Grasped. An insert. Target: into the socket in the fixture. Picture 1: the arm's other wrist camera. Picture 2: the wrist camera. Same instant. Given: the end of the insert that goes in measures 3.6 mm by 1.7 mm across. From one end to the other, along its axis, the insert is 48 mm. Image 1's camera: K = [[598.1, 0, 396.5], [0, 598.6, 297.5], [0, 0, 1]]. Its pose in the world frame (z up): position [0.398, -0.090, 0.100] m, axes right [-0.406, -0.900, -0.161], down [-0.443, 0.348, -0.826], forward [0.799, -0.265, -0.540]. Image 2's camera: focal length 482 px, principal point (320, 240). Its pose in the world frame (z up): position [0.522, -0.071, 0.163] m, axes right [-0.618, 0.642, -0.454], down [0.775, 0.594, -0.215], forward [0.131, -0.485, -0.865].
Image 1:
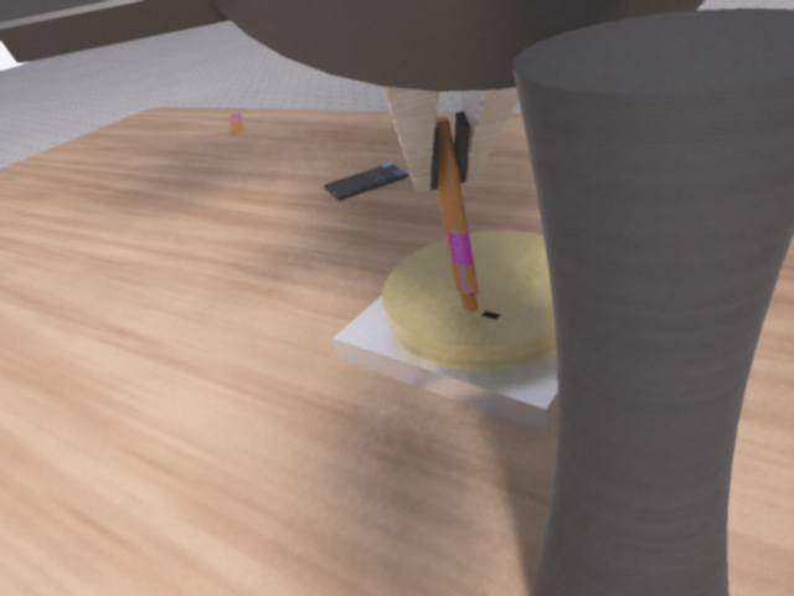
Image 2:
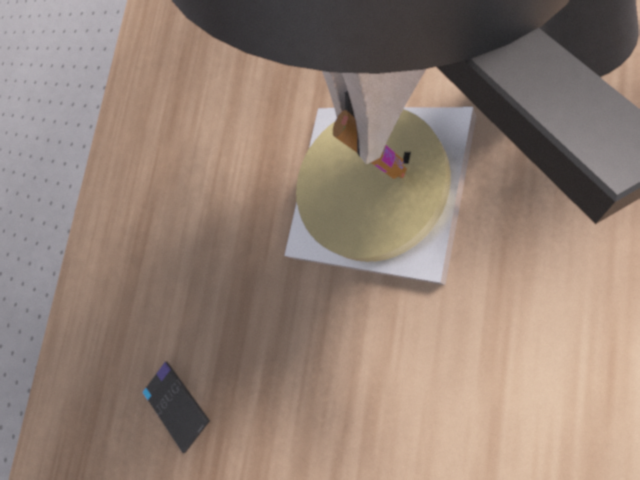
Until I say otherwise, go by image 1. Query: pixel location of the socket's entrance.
(490, 315)
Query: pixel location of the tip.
(471, 309)
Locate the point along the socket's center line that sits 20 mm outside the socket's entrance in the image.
(484, 243)
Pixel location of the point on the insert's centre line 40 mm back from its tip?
(442, 154)
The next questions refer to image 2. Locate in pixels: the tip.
(403, 172)
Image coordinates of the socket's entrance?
(406, 157)
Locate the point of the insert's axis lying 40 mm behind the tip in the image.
(352, 133)
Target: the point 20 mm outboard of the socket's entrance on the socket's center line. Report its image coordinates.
(386, 133)
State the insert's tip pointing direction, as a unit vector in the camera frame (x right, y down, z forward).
[0.48, 0.14, 0.86]
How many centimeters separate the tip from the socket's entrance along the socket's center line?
0.03 cm
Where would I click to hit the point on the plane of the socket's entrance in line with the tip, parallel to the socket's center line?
(403, 173)
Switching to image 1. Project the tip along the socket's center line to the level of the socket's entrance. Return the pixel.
(471, 310)
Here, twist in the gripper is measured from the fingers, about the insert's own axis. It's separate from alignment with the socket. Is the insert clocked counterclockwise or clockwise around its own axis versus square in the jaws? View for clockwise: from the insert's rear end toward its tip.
counterclockwise
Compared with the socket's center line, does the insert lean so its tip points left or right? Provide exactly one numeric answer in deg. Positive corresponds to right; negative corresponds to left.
+3.4
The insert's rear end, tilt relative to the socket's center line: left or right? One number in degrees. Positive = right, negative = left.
-3.4
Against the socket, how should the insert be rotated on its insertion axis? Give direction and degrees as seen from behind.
Anticlockwise 13.9°
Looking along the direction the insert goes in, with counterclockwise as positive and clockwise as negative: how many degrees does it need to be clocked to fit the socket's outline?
13.9°
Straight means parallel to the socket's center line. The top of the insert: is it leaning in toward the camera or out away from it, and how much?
Out away from the camera, 3.1 degrees
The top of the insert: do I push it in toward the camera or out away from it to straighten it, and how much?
In toward the camera, 3.1 degrees
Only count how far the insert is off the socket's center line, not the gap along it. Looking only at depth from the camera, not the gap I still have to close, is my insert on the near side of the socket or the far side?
It's on the far side.
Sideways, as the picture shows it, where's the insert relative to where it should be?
Too far left
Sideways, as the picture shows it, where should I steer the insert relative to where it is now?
Further right
